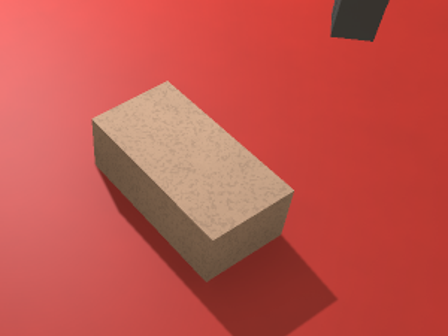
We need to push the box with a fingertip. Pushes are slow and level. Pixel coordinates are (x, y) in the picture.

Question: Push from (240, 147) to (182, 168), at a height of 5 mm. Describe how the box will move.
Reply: It slides, and turns counterclockwise by about 25° (seen from above).
